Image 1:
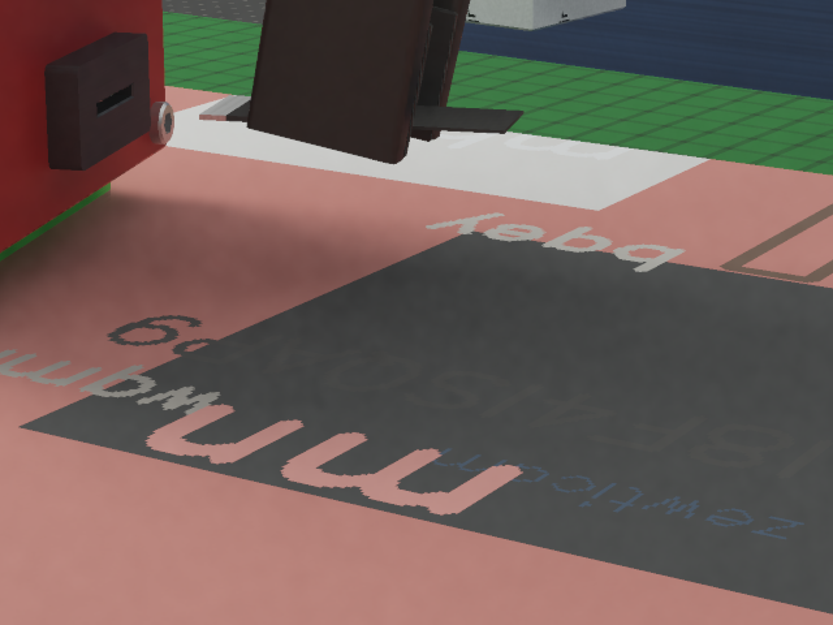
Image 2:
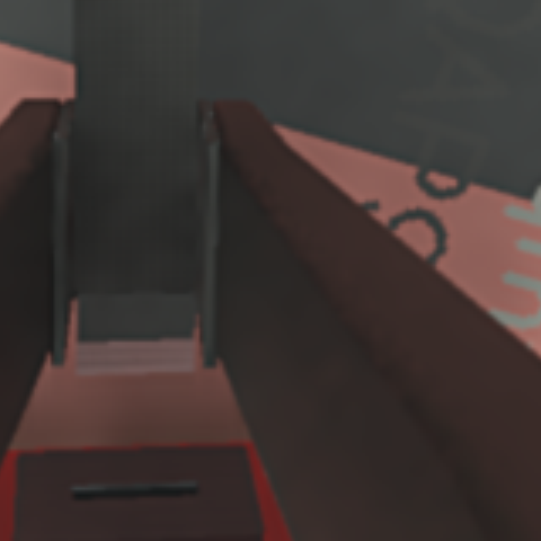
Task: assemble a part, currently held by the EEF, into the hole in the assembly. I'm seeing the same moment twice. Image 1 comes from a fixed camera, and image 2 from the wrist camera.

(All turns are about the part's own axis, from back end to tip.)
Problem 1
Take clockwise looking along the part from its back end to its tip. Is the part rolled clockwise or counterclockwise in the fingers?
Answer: counterclockwise
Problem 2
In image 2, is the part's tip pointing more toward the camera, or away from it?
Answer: away
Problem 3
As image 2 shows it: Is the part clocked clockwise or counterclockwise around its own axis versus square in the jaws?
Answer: counterclockwise
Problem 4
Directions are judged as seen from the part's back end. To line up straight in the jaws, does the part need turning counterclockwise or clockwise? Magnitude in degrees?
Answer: 4° clockwise
